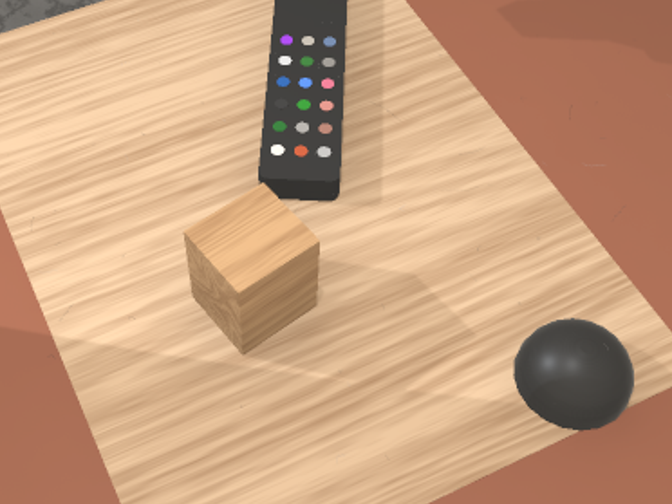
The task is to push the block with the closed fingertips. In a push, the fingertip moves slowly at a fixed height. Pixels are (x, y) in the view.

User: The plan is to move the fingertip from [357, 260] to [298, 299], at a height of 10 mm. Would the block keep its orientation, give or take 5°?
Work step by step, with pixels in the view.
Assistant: In the view, it goes mostly left.
The center of mass is at [252, 270]. Projected to the push's height, it's at [253, 289].
The push's line passes below the center of mass.
Pushing left, below the center of mass, turns it clockwise.
Answer: No.
